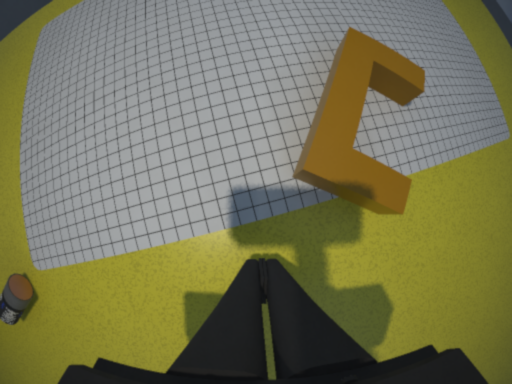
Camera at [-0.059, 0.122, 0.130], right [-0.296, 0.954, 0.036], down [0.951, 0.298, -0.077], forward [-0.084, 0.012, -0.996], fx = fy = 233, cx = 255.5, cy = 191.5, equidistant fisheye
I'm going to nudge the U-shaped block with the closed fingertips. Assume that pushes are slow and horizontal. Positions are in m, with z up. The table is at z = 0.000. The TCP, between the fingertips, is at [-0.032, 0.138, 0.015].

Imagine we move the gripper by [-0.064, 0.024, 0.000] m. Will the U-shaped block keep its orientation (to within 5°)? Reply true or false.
true
